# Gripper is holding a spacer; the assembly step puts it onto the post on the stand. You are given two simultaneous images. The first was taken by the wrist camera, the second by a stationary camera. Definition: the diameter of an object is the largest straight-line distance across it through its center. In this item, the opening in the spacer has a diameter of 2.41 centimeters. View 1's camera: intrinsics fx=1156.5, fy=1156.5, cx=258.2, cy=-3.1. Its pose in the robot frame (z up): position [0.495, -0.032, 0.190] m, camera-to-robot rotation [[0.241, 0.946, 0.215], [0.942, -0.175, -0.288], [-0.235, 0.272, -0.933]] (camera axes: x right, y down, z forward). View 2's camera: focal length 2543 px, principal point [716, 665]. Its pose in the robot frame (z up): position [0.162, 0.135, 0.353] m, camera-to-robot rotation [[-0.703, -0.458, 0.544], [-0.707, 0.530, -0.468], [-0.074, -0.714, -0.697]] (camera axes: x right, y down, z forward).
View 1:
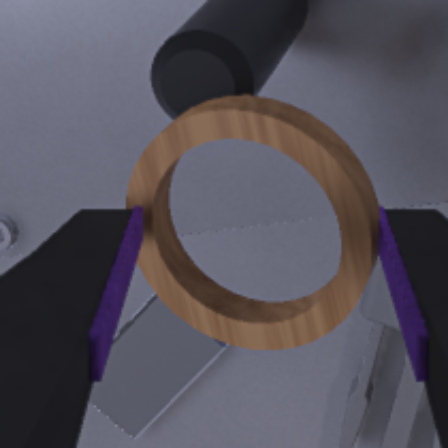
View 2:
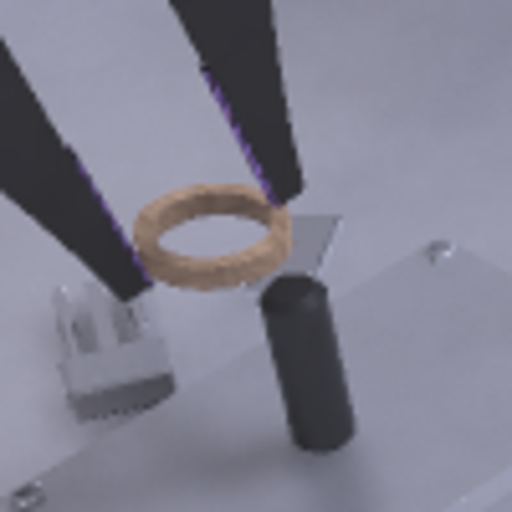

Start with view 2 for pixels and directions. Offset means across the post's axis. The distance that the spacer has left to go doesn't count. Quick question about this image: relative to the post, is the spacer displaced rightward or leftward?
It's displaced leftward.
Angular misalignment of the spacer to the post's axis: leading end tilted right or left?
Left
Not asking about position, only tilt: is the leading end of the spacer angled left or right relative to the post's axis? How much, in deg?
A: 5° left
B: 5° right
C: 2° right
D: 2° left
A
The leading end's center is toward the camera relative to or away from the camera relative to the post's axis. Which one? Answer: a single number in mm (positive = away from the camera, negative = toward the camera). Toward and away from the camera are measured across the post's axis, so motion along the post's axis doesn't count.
11
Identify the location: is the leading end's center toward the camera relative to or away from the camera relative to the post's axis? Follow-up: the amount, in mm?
11 mm away
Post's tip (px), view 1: [197, 86]
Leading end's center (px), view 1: [258, 213]
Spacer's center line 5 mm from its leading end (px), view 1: [245, 231]
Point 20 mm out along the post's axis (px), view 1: [146, 148]
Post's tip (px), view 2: [290, 287]
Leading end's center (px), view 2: [215, 247]
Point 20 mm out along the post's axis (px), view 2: [271, 203]
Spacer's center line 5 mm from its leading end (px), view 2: [212, 226]
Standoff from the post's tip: 6 mm
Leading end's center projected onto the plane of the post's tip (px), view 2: [221, 270]
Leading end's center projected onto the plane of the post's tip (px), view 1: [268, 194]
